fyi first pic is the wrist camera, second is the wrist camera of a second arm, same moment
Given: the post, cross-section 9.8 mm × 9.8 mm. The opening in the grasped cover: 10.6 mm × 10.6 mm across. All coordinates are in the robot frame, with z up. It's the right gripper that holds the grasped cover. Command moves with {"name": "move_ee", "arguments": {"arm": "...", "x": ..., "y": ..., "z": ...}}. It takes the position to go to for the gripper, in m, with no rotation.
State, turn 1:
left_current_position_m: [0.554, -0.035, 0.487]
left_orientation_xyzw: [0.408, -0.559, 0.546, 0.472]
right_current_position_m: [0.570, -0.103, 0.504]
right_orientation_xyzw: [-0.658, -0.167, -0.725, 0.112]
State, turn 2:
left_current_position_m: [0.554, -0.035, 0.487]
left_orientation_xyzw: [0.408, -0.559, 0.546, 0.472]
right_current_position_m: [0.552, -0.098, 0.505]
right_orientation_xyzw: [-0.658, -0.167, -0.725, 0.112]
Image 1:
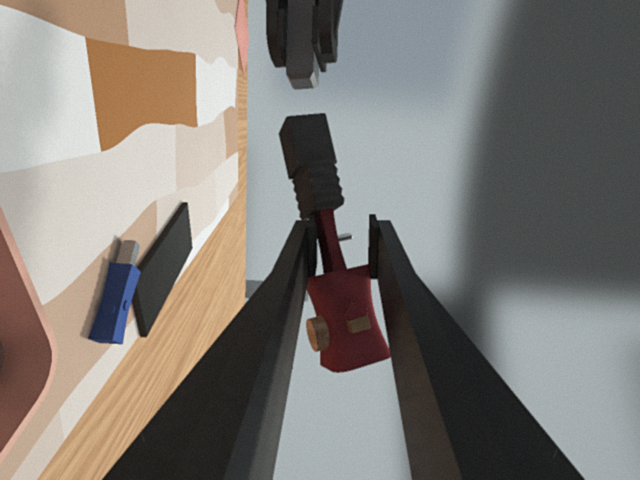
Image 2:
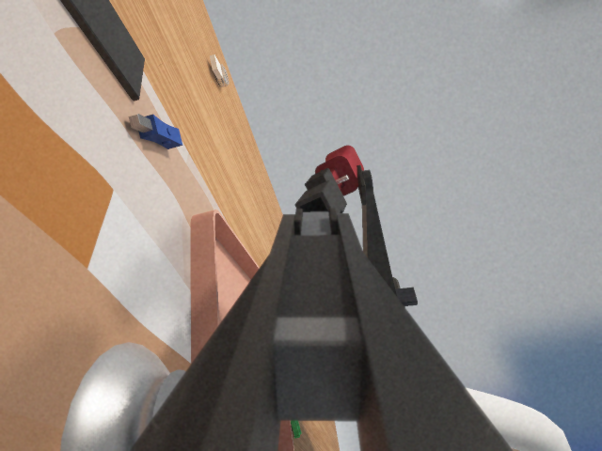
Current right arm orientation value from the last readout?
[-0.658, -0.167, -0.725, 0.112]
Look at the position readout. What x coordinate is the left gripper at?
0.554
